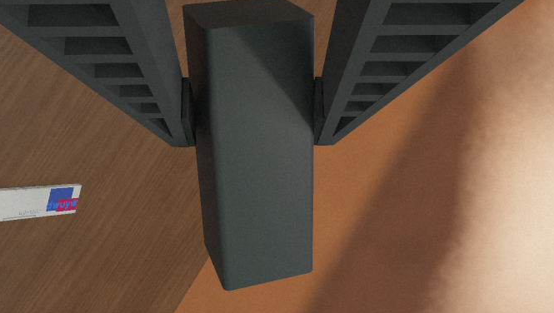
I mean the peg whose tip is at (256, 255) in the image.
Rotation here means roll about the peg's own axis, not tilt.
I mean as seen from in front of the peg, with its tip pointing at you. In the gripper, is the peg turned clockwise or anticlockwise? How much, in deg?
16° clockwise
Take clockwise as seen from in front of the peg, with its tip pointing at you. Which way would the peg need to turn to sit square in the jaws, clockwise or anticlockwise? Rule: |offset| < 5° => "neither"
anticlockwise
